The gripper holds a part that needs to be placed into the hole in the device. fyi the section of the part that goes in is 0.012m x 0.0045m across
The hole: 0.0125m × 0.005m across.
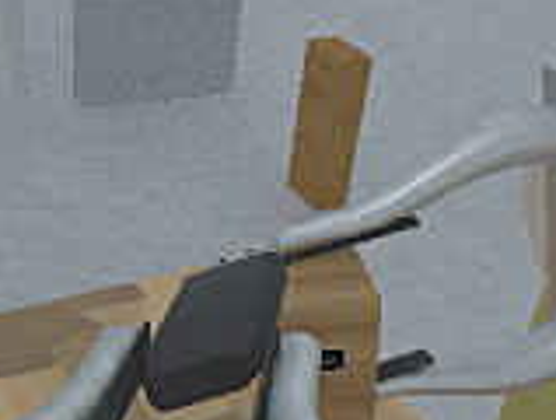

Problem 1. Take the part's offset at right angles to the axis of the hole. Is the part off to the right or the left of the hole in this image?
The left

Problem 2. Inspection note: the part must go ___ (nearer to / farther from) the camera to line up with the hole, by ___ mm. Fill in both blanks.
Farther from, 31.0 mm

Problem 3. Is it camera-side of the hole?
Yes.

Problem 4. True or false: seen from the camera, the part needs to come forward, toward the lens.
False

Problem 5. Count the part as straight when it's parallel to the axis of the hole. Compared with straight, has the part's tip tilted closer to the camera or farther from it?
Farther from the camera.

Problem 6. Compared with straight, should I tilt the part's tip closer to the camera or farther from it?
Closer to the camera.

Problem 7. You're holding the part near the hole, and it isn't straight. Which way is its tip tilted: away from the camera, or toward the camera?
away

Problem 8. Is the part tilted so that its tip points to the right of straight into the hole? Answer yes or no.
yes

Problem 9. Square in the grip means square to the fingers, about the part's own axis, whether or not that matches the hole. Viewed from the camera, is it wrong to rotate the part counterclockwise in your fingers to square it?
Yes

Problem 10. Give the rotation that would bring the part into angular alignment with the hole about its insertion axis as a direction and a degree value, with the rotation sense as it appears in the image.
clockwise 21 deg
